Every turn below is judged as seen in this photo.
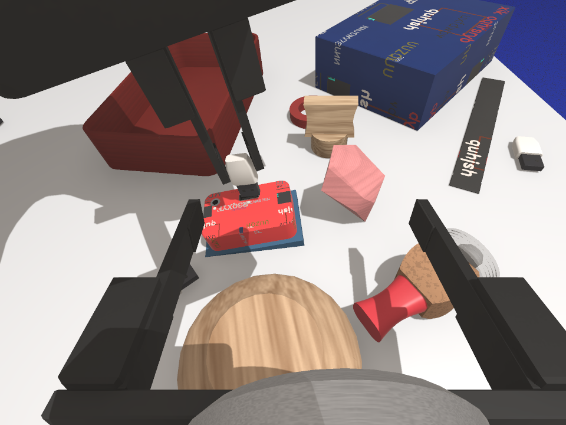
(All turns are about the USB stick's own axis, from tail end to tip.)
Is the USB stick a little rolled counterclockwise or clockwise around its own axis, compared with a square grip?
Clockwise
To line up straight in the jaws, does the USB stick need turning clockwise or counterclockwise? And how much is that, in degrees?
Counterclockwise, 22 deg
